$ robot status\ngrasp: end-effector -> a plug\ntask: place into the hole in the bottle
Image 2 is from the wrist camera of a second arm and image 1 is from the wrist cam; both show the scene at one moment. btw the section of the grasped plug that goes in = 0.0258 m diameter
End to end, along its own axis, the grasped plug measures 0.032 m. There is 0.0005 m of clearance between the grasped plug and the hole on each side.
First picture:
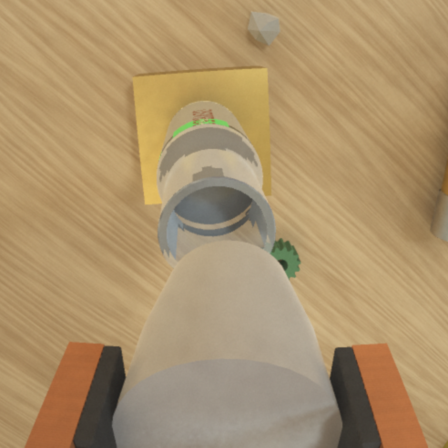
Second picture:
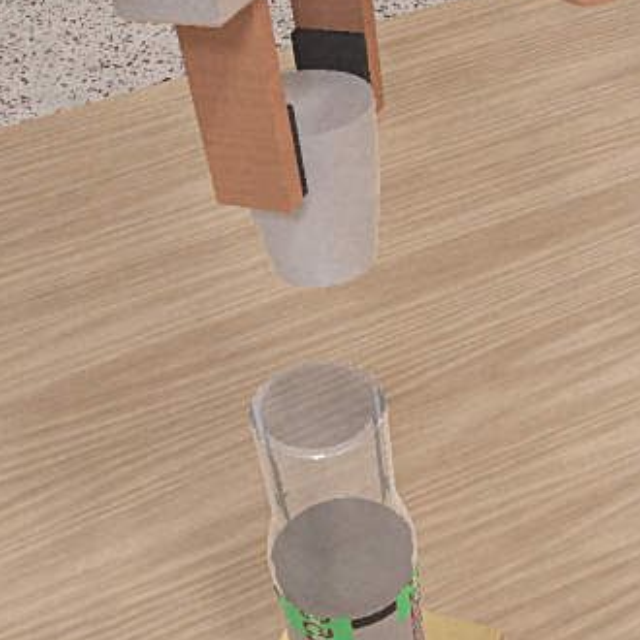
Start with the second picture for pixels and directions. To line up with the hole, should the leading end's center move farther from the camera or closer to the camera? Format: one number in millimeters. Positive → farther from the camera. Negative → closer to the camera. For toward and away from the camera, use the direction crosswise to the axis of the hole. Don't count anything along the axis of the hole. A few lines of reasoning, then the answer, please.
The second picture: leading end at [324, 256], hole at [317, 405]
The first picture: leading end at [228, 294], hole at [217, 234]
Let g be the gap along the axis, d the offset away from the second picture's camera, and s the offset to the right in the second picture
s ≈ 6.4 mm
In the second picture it looks 28.8 mm out along the axis: 0.7 g + 0.71 d - 0.01 s = 28.8
In the first picture it looks 0.6 mm across the axis (right is positive): -0.91 d - 0.41 s = 0.6
Solving: g = 44.8 mm, d = -3.5 mm
Final answer: 3.5
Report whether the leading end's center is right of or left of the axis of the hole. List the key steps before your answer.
Leading end at [324, 256], hole at [317, 405]
Gap along the axis ≈ 44.7 mm
Pushed straight in, it lands at [347, 412]
Its miss has a component of 28.0 px right
Scale that way ≈ 4.38 px/mm
Offset = 28.0 / 4.38 = 6.4 mm
Final answer: right
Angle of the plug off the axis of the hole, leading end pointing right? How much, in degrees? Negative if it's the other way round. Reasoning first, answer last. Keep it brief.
Leading end at [324, 256]
30 mm back along its center line: [300, 115]
If it were straight, that would be at [304, 123]
The difference has a component of 3.1 px left
At about 5.62 px/mm, that's 3.1 / 5.62 = 0.6 mm
Its tail end leans asin(0.6 / 30) = 1° that way, so its leading end points right
Final answer: 1
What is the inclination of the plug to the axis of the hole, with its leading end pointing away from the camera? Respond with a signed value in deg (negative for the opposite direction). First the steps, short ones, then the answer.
Leading end at [324, 256]
30 mm back along its center line: [300, 115]
If it were straight, that would be at [304, 123]
The difference has a component of 8.8 px farther from the camera
At about 3.0 px/mm, that's 8.8 / 3.0 = 2.9 mm
Its tail end leans asin(2.9 / 30) = 6° that way, so its leading end points closer to the camera
Final answer: -6
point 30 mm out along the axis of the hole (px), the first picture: [224, 289]
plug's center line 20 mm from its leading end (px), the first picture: [227, 373]
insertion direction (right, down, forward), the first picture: [-0.04, -0.32, 0.95]
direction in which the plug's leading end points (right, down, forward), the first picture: [0.03, -0.38, 0.92]
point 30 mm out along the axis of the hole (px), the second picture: [300, 306]
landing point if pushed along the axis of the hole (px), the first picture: [215, 208]
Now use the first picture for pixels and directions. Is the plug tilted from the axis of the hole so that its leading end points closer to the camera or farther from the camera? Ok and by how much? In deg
3 deg closer
